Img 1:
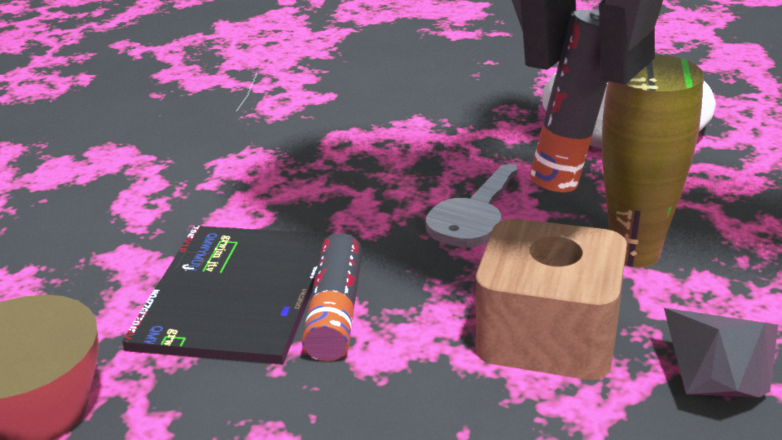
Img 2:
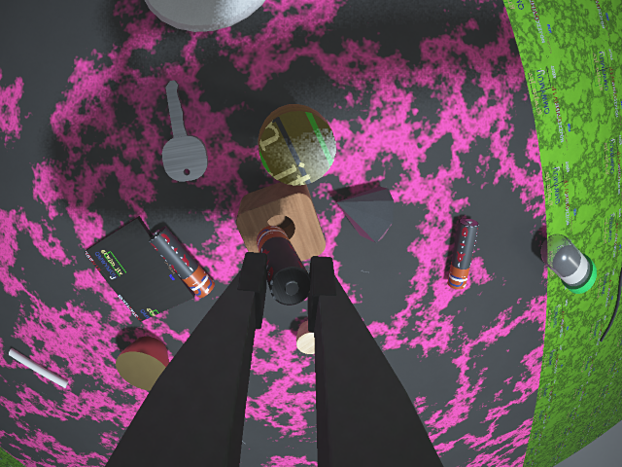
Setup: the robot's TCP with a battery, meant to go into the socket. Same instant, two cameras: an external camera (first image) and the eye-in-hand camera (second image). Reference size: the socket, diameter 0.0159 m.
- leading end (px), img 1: [553, 180]
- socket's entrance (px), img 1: [556, 251]
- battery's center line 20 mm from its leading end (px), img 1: [570, 119]
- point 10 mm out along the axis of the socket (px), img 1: [557, 223]
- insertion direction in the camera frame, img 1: [0.04, 0.84, 0.54]
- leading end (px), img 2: [271, 240]
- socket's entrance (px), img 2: [280, 228]
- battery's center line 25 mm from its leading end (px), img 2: [279, 259]
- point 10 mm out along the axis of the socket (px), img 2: [280, 237]
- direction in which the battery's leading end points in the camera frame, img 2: [-0.22, -0.32, 0.92]
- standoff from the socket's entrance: 21.2 mm
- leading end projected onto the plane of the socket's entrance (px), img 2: [271, 221]
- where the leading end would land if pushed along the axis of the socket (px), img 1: [549, 240]

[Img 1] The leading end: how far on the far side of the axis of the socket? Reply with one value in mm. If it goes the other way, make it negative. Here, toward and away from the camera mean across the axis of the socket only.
5.6

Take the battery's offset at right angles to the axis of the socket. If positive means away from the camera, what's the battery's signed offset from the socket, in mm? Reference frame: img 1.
+5.6 mm

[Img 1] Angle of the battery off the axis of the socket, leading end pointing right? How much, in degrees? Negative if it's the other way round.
-11

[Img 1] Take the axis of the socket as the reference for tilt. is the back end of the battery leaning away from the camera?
yes

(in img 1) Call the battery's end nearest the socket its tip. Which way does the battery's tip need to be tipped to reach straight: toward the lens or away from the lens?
Away from the lens, by 4°.

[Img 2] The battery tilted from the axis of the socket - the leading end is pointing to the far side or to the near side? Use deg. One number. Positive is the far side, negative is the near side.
8

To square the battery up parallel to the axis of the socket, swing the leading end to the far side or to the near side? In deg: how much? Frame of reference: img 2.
8° to the near side
